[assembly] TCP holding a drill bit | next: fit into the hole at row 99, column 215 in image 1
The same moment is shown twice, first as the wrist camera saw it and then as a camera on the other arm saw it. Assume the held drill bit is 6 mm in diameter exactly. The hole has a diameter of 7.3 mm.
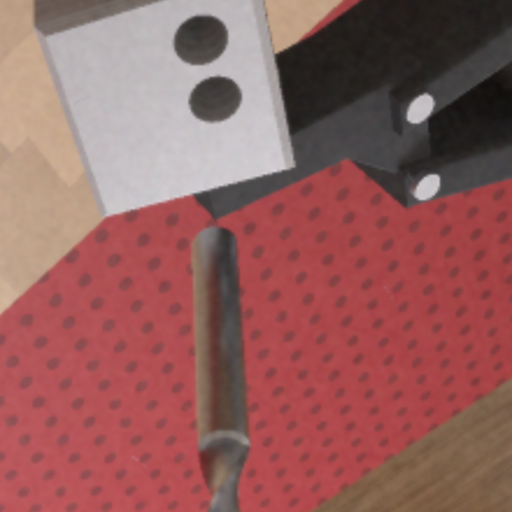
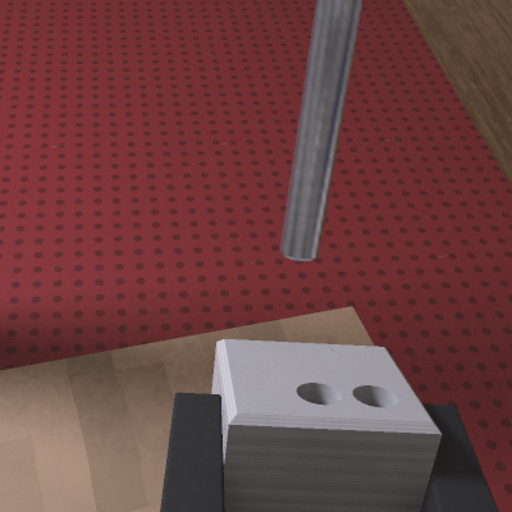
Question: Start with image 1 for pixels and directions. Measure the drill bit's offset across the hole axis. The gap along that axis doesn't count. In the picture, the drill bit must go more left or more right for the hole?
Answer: More right
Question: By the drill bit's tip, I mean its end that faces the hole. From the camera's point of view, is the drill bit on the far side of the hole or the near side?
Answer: The far side
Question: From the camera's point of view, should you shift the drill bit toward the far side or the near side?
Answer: The near side
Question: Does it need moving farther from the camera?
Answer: No.
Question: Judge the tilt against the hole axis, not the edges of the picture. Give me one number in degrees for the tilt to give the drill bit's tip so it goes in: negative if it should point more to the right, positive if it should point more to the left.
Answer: +2°
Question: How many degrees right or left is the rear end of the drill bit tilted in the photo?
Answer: 2° left.
